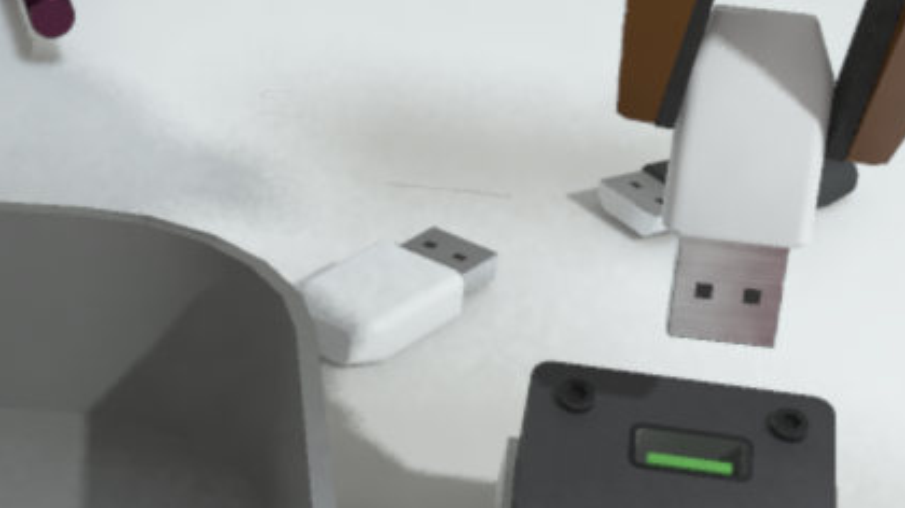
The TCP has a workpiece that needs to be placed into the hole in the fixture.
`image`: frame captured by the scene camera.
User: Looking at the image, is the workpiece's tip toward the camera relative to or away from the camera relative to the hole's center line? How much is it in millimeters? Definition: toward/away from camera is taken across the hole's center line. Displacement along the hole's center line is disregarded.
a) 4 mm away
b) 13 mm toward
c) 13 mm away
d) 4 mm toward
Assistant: a
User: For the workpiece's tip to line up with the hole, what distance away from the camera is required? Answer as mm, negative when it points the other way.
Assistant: -4
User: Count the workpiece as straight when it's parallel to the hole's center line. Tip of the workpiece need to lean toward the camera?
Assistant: No
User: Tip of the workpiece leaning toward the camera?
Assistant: Yes
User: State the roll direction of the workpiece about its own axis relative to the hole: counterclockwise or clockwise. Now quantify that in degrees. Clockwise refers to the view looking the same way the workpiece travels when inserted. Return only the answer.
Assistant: 0°
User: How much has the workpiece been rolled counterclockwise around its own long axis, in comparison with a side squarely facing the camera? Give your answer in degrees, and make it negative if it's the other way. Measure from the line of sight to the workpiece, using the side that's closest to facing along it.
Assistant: +6
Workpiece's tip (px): (719, 337)
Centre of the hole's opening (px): (691, 452)
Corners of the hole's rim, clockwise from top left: (636, 427), (746, 442), (746, 477), (634, 462)
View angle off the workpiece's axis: 74°
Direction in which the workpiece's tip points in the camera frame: [-0.09, 0.96, 0.27]
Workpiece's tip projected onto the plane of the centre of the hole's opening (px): (696, 424)
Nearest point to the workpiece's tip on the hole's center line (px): (713, 365)
